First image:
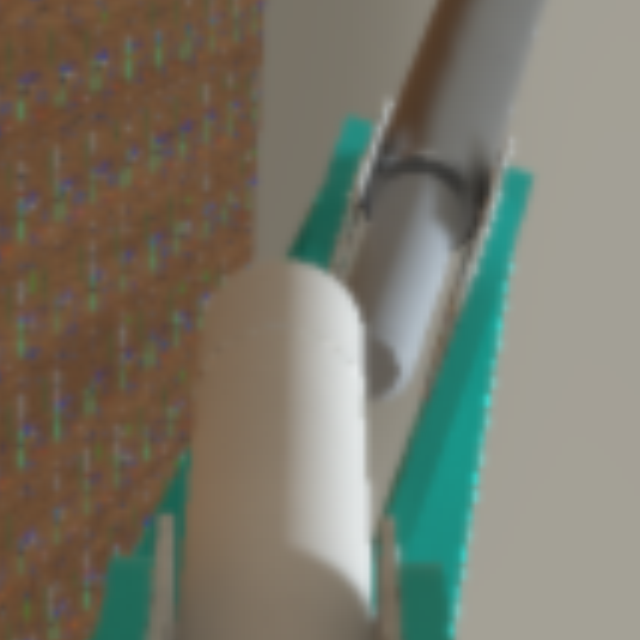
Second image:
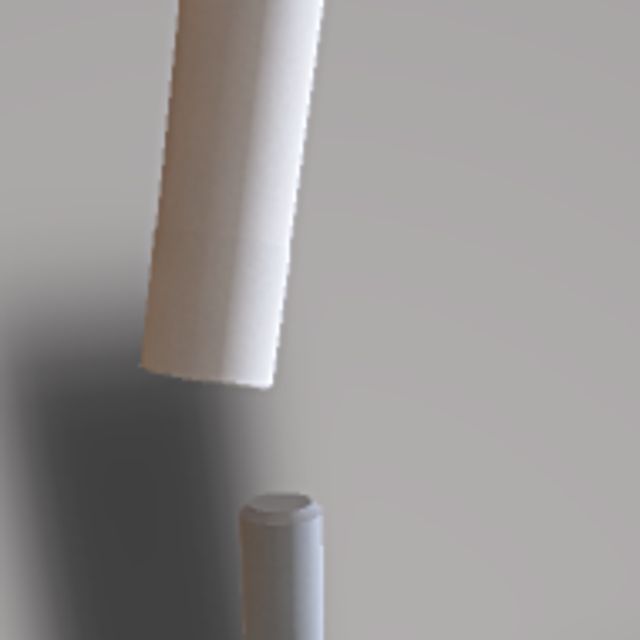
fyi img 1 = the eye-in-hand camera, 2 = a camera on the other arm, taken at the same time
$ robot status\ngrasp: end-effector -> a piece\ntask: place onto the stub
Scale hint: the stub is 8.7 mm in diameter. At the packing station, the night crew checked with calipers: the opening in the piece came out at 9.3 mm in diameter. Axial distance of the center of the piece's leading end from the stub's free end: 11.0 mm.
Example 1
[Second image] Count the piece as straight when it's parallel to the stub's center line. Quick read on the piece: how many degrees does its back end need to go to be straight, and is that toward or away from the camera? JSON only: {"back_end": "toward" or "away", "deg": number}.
{"back_end": "toward", "deg": 9}

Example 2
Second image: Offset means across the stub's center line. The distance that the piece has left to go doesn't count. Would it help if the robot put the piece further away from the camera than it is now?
No

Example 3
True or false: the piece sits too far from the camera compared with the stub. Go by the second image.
True

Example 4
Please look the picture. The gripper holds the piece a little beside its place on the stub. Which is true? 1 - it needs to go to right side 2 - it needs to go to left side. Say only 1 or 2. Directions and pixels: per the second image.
1

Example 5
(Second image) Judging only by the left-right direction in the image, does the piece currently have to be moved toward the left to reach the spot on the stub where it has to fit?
No

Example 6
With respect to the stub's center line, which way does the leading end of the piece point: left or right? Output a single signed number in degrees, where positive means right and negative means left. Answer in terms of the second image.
-10

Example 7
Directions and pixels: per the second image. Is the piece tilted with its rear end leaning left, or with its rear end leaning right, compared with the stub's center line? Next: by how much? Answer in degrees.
10° right
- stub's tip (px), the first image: (363, 367)
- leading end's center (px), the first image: (280, 334)
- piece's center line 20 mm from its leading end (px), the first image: (278, 443)
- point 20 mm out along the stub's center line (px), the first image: (320, 490)
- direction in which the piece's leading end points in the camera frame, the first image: [0.03, -0.57, 0.82]
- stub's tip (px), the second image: (280, 502)
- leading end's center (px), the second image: (206, 378)
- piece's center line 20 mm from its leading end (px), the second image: (231, 166)
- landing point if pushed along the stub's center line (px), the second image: (211, 482)
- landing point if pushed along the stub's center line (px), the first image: (306, 271)
